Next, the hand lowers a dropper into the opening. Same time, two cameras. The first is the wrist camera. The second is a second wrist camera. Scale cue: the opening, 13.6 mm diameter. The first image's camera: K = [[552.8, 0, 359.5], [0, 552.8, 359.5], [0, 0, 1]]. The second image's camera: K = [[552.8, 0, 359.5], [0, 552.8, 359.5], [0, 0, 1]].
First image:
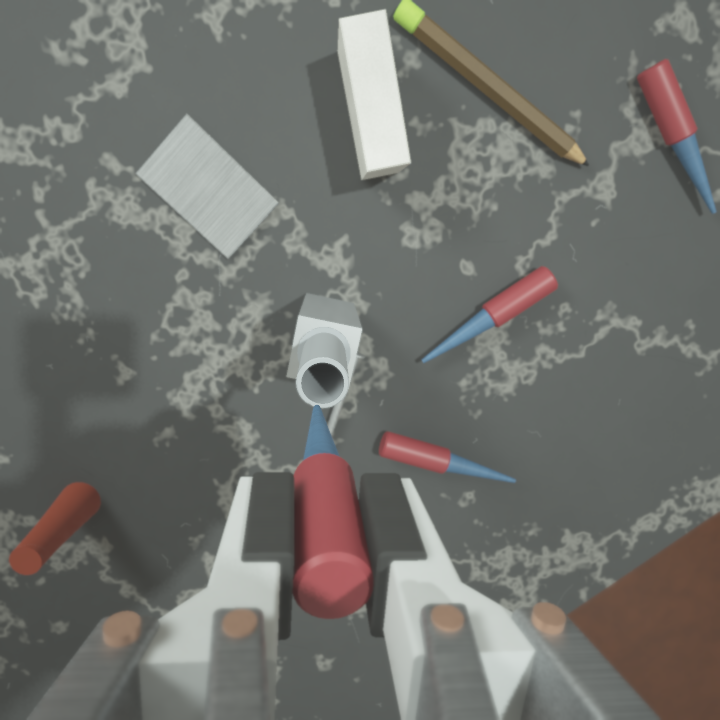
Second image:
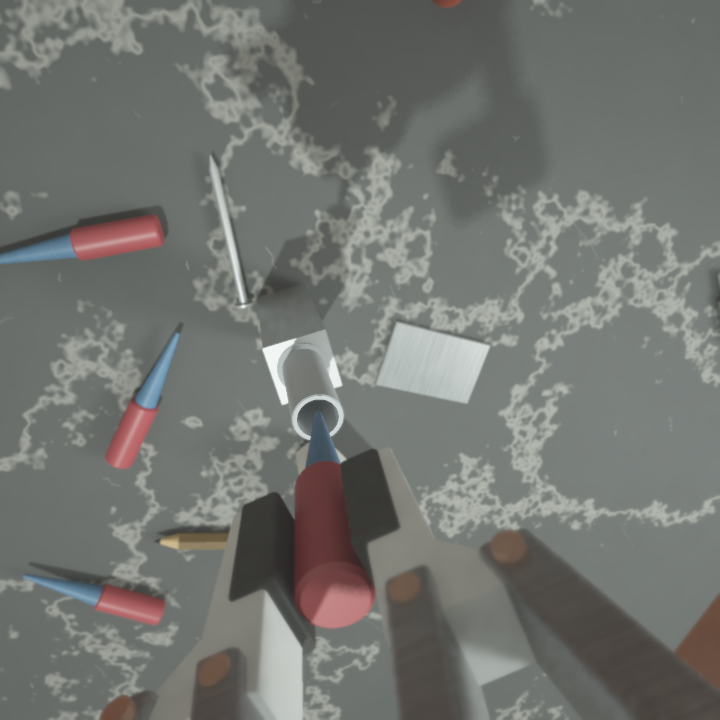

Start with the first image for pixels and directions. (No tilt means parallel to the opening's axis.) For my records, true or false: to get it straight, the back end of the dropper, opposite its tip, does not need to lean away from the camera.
True

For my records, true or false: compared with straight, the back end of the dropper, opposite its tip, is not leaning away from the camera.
False
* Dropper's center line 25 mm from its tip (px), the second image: (321, 453)
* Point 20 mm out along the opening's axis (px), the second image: (327, 450)

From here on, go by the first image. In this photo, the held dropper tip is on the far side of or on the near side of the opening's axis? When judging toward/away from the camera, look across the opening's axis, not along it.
Far side

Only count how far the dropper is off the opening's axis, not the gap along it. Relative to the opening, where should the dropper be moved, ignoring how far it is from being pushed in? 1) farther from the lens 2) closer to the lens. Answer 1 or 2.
2
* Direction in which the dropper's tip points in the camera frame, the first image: [-0.11, -0.32, 0.94]
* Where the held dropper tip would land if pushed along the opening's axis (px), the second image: (314, 402)
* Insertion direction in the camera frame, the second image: [-0.20, -0.36, 0.91]
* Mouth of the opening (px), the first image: (322, 383)
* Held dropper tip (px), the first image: (316, 407)
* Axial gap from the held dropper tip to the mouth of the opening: 7.9 mm
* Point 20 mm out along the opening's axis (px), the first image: (321, 403)
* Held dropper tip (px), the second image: (318, 414)

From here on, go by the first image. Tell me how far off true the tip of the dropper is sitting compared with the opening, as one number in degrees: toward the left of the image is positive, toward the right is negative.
4°

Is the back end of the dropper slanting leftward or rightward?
It slants rightward.
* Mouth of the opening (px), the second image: (318, 418)
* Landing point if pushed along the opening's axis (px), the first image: (317, 400)
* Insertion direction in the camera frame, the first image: [-0.05, -0.23, 0.97]
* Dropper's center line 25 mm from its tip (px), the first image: (320, 446)

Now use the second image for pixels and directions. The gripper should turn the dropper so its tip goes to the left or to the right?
So the tip goes to the left.

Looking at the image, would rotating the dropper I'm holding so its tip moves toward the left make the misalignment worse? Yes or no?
No
